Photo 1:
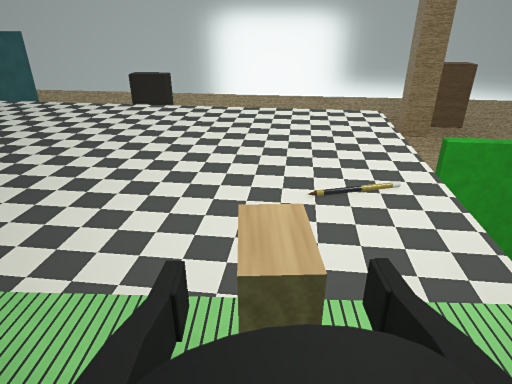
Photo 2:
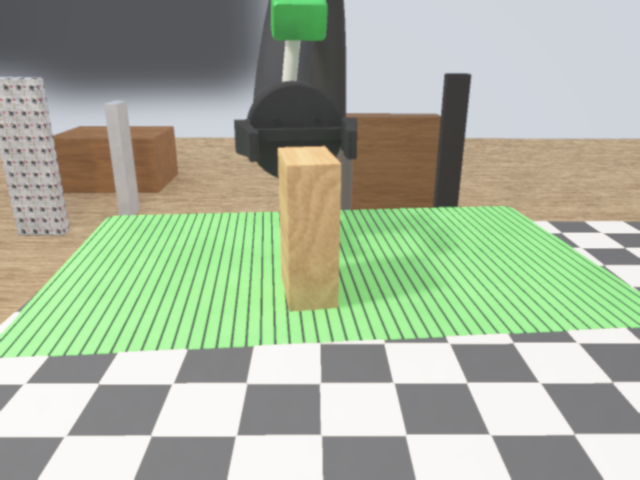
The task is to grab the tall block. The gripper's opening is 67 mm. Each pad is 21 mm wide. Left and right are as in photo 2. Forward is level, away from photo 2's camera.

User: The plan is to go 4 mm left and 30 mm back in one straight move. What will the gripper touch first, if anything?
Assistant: Nothing
